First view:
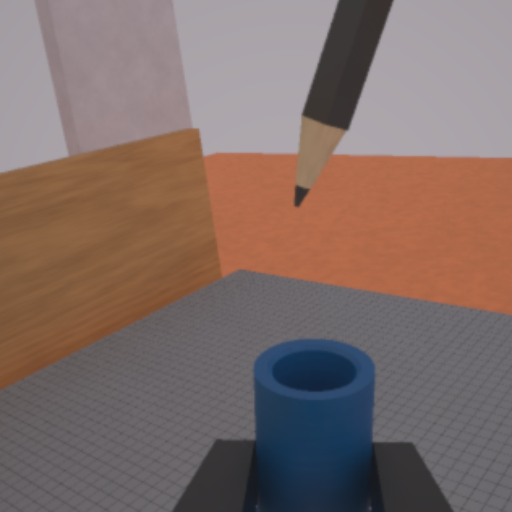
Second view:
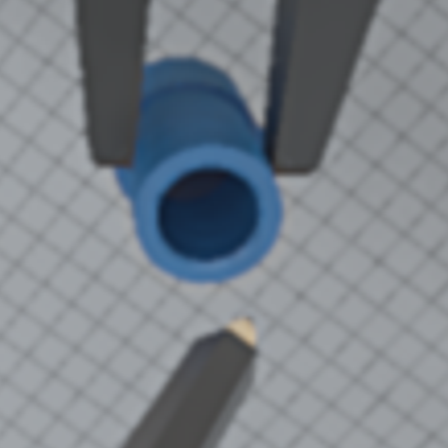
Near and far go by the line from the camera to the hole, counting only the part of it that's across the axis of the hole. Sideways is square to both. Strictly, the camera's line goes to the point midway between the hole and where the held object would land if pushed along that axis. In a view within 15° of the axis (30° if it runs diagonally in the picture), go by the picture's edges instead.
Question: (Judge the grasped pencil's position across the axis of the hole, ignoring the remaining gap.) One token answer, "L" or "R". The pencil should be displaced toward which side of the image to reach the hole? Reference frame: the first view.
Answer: R

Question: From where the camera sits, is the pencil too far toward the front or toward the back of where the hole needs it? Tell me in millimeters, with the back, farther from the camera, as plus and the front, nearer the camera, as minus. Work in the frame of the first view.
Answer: +5.2 mm

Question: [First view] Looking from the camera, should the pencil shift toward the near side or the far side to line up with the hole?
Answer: Near side

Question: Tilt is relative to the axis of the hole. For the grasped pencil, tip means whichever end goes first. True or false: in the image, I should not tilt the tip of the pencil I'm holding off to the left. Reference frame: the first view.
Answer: True
